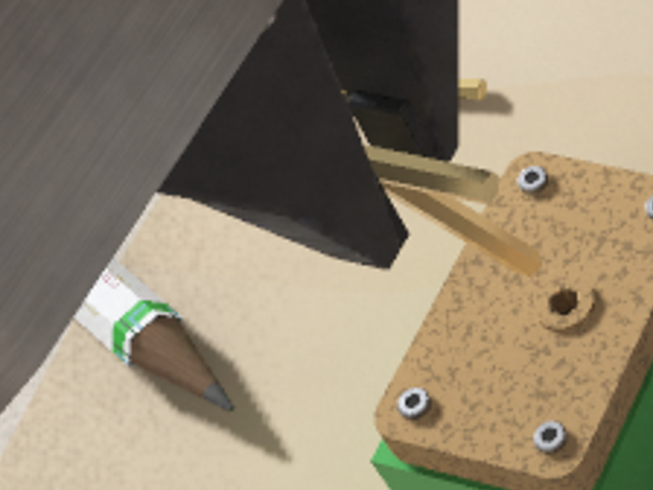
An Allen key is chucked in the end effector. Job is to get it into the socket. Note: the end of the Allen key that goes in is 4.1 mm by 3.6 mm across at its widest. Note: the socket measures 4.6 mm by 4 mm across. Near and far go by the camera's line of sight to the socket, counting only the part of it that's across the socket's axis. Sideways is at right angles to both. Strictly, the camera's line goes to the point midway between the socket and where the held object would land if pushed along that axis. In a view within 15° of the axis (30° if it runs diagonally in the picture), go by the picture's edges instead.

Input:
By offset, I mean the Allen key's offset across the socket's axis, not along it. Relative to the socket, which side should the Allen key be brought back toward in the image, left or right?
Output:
Right
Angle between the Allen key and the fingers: 19°
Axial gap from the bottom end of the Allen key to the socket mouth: 14.3 mm

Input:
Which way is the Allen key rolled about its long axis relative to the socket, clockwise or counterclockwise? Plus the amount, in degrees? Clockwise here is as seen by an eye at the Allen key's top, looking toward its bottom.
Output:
Can't tell exactly from this view: somewhere between 4° clockwise and 26° counterclockwise. I'd look again from closer, or from another side.
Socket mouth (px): [563, 301]

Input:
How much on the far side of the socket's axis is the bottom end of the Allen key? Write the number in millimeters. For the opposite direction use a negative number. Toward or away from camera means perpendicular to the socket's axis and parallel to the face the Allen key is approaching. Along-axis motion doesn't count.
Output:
-1.8

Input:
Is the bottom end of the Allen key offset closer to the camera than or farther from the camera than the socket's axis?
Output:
Closer
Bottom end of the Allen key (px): [529, 263]
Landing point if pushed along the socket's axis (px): [556, 317]

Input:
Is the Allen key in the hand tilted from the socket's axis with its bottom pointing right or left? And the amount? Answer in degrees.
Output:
Right, 14°

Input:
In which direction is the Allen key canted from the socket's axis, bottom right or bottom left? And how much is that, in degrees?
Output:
Right, 14°

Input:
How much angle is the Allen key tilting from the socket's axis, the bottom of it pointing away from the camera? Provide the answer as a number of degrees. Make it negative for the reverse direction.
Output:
13
